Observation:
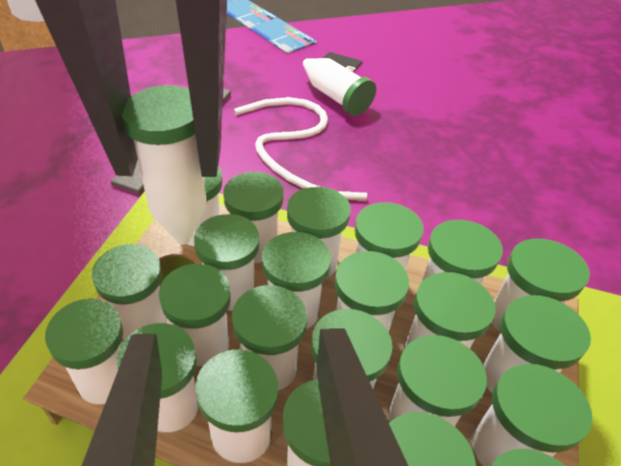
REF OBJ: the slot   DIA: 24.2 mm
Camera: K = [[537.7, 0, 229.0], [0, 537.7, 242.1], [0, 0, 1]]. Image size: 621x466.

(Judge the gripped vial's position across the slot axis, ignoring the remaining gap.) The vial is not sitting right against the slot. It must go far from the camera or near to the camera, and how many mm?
Far from the camera, by 13.5 mm.
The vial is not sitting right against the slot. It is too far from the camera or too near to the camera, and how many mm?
Too near to the camera, by 13.5 mm.
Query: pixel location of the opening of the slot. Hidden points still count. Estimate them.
(172, 271)
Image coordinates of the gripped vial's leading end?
(183, 239)
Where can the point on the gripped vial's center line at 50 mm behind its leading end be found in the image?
(168, 145)
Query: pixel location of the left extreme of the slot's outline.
(148, 276)
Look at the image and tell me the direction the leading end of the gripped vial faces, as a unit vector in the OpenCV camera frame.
[0.05, 0.68, 0.73]
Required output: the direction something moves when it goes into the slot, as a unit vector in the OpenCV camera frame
[0.05, 0.68, 0.73]
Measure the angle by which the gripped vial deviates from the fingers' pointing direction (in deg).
0.0 degrees
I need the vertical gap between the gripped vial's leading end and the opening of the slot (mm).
35.2 mm
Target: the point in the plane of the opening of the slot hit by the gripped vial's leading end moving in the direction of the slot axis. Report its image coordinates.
(191, 290)
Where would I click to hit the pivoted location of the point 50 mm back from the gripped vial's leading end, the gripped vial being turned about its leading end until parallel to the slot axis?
(168, 145)
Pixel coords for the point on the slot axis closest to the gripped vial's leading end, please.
(162, 221)
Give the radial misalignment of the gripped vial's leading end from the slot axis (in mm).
15.4 mm
